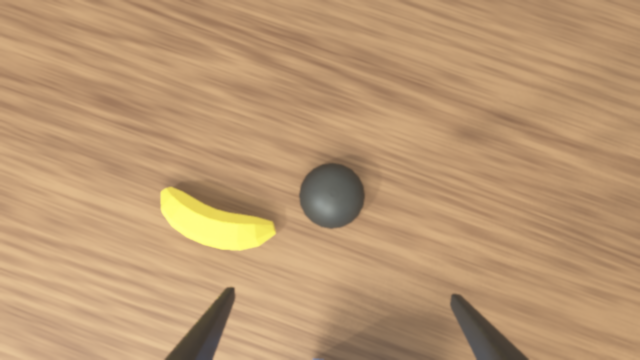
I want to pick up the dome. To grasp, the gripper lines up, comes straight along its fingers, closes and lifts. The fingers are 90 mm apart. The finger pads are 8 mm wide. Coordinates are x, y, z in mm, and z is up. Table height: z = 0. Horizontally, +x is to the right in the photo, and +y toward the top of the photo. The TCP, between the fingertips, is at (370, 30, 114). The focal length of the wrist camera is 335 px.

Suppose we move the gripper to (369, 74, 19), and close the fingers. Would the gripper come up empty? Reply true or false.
true

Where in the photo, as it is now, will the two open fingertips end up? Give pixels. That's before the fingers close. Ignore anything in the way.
(268, 197) and (394, 201)

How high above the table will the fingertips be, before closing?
19 mm

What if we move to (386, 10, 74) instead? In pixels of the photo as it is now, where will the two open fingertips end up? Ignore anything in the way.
(283, 314) and (453, 319)

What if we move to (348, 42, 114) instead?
(183, 263) and (396, 270)
